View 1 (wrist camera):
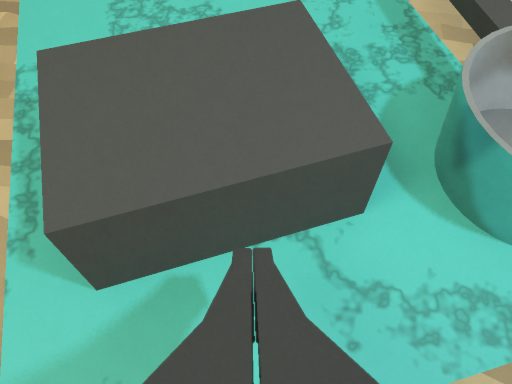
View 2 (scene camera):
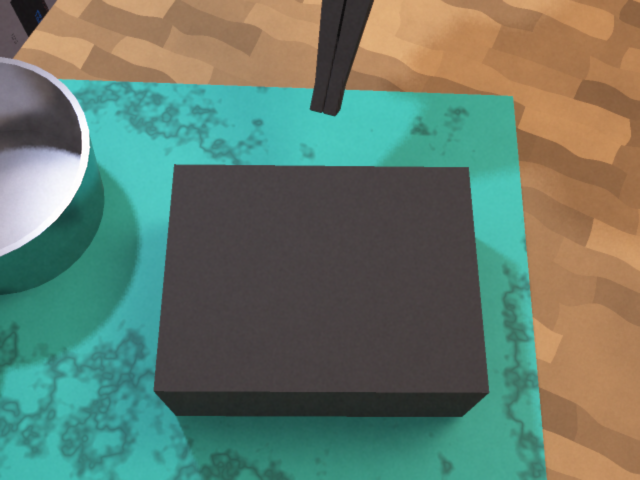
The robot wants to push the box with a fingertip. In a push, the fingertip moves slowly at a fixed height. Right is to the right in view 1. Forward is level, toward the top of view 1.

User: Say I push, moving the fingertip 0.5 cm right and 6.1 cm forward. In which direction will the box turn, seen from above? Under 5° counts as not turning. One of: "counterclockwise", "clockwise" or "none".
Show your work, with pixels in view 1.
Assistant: The push goes from [252, 268] to [264, 148].
In view 1, it goes mostly up.
The center of mass is at [205, 134]. Projected to the push's height, it's at [199, 99].
The push's line passes right of the center of mass.
Pushing up, right of the center of mass, turns it counterclockwise.
Answer: counterclockwise

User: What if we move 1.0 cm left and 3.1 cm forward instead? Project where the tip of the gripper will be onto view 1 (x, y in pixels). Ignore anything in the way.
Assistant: [229, 200]

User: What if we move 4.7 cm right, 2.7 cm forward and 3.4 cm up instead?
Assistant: [383, 160]

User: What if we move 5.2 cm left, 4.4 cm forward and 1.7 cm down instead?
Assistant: [146, 197]

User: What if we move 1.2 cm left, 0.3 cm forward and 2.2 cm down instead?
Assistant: [225, 282]

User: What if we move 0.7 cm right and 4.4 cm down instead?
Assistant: [268, 304]

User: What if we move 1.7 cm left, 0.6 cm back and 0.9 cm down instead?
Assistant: [210, 290]

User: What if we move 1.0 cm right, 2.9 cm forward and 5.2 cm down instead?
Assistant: [272, 254]
